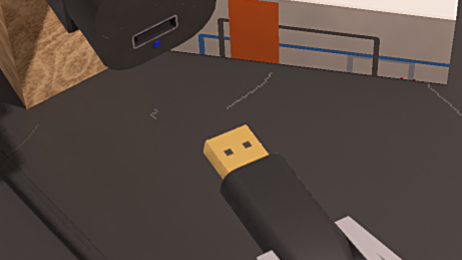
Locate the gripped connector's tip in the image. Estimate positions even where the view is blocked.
(224, 138)

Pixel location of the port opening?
(155, 31)

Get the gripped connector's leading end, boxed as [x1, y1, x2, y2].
[202, 123, 246, 152]

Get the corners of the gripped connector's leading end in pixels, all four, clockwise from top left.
(204, 140), (246, 123), (243, 135), (202, 152)

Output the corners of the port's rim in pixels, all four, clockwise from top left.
(133, 36), (175, 15), (176, 26), (134, 47)

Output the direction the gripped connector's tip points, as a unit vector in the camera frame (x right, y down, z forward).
[-0.56, -0.65, 0.51]

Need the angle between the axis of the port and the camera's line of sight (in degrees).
58

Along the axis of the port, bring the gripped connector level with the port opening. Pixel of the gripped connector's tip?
(148, 32)

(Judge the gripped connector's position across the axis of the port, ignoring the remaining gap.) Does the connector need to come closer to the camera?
No.

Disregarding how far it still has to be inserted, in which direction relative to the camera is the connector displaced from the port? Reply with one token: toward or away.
toward

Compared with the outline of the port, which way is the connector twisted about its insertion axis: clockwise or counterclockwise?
It's twisted clockwise.

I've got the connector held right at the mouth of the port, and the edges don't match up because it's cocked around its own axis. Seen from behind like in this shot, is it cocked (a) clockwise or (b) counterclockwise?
a

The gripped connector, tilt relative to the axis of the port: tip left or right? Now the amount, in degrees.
1 deg left
